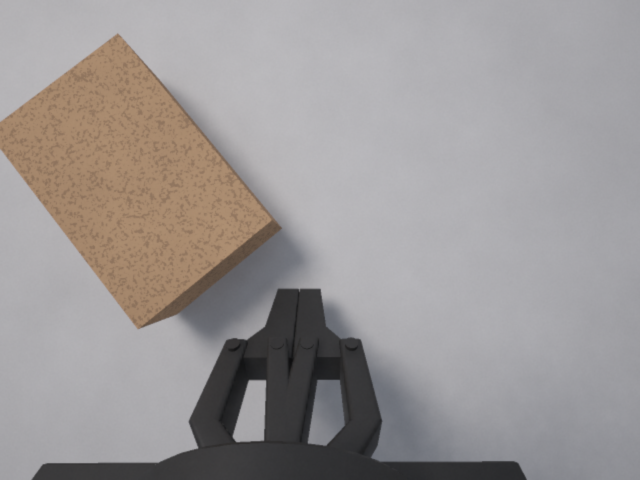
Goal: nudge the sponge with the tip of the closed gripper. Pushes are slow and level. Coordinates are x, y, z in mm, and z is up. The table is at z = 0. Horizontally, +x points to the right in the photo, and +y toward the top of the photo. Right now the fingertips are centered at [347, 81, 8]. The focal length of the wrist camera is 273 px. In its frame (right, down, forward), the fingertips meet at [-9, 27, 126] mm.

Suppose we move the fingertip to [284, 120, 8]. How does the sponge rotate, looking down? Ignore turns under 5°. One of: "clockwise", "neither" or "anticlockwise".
clockwise
